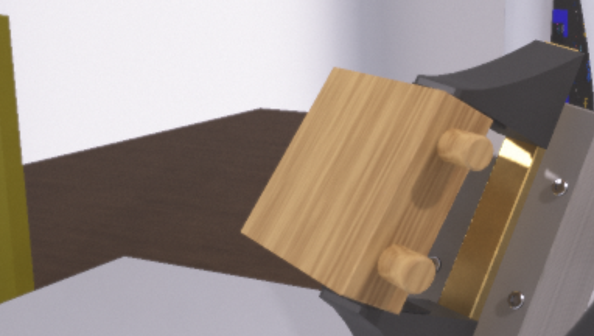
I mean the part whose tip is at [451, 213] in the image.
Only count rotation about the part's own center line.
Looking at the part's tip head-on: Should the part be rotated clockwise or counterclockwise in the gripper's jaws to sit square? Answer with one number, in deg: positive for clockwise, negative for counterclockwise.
-4

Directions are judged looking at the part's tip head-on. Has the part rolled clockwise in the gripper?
Yes

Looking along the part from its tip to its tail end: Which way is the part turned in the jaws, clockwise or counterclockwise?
Clockwise

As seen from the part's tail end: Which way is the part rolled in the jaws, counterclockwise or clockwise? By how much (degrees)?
Counterclockwise, 4°
